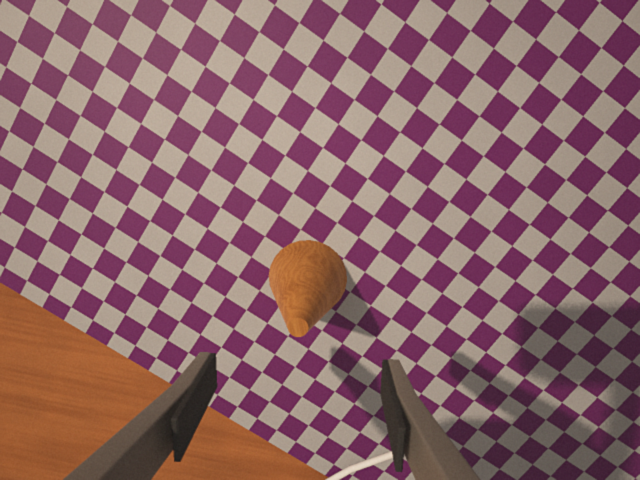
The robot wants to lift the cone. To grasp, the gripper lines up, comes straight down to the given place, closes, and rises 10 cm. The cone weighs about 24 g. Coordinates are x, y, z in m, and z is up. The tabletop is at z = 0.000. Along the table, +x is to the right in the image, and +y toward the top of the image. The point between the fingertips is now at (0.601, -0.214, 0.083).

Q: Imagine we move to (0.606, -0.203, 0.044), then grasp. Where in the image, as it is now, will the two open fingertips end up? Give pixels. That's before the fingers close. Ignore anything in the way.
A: (251, 302) and (383, 306)

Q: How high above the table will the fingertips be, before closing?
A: 0.044 m

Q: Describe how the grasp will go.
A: It's held firmly, and lifts cleanly.
